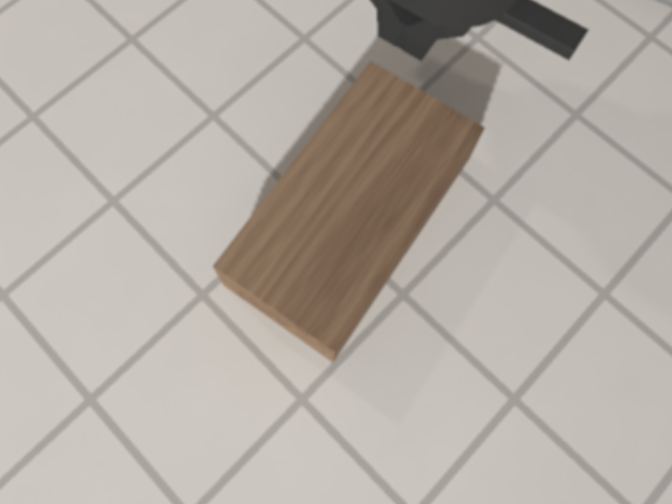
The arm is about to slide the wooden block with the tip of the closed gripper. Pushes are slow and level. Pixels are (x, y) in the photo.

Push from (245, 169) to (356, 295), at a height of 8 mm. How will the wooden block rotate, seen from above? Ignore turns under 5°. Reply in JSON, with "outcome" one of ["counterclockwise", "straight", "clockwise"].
{"outcome": "counterclockwise"}
